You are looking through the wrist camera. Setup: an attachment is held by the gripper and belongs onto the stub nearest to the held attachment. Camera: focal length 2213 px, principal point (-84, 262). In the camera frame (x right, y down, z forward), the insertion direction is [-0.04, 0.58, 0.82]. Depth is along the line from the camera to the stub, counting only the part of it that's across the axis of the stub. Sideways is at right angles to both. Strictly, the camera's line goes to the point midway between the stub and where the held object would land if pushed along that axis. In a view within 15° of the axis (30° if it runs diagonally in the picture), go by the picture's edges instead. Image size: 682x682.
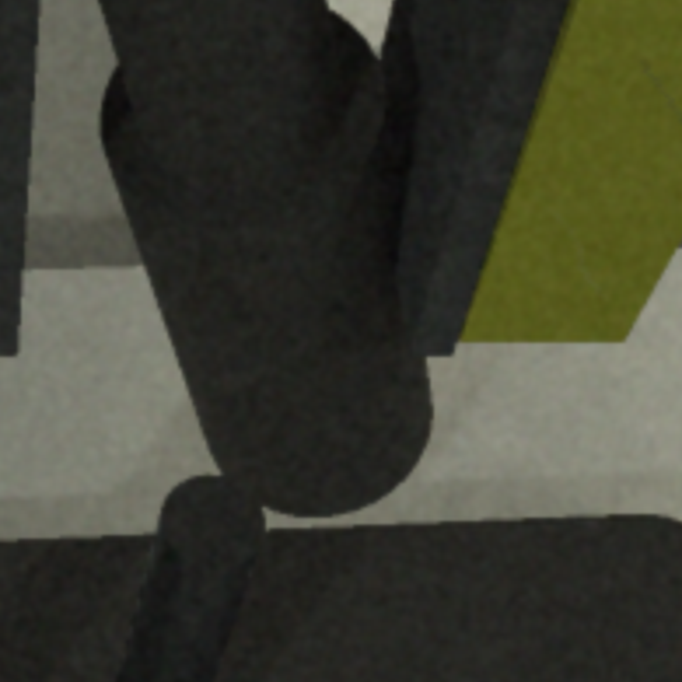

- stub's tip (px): (213, 520)
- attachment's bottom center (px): (317, 416)
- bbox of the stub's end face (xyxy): [160, 474, 266, 568]
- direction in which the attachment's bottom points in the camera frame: [0.26, 0.50, 0.83]
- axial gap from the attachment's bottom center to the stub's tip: 0.0110 m
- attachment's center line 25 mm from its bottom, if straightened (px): (449, 45)
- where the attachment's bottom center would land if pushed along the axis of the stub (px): (275, 534)
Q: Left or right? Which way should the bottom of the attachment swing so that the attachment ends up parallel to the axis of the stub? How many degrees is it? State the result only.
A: left, 14.6°
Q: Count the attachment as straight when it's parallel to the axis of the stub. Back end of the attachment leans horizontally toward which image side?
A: Left
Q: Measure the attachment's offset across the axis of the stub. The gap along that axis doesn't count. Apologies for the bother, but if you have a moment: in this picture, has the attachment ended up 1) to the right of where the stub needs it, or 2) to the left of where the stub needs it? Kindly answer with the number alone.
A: 1
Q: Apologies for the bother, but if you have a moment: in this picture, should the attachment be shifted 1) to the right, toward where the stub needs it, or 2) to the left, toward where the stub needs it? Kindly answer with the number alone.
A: 2
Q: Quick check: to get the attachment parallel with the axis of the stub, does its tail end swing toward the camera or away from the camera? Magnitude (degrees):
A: away, 10.1°
